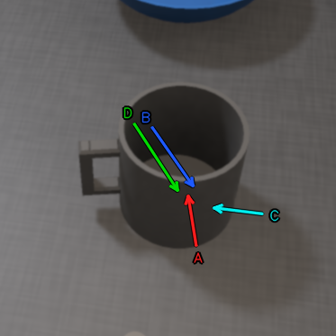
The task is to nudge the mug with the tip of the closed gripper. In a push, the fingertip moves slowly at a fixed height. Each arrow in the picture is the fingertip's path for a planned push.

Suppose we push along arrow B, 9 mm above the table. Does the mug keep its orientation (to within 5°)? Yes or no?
No
